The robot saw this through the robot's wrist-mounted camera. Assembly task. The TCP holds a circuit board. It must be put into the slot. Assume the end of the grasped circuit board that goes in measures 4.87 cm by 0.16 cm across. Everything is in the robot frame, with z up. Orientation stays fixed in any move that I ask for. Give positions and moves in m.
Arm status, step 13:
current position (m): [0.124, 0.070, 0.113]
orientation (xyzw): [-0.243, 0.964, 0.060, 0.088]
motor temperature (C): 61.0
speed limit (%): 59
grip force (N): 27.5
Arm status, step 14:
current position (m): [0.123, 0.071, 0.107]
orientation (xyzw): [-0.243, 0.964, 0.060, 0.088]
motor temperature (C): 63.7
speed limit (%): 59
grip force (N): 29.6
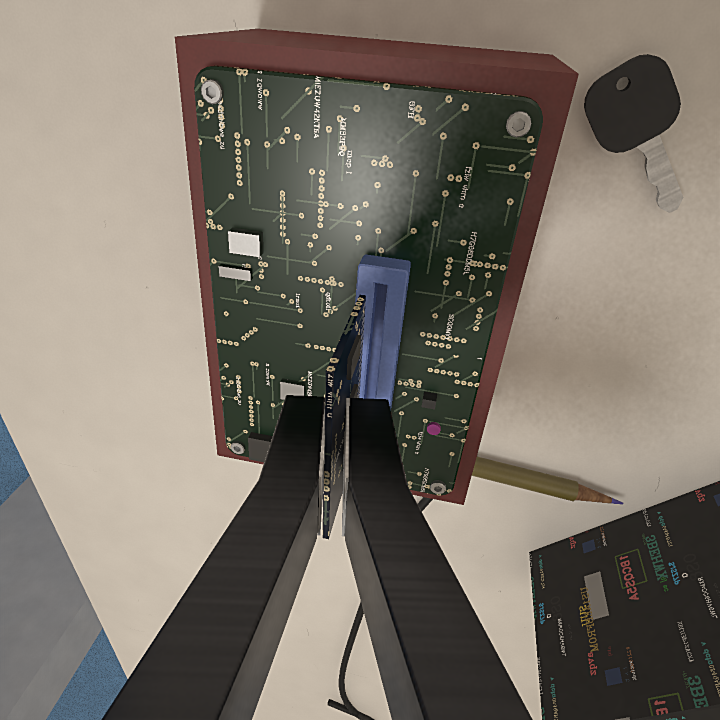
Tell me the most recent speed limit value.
59%
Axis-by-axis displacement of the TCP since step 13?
[-0.001, 0.001, -0.006]
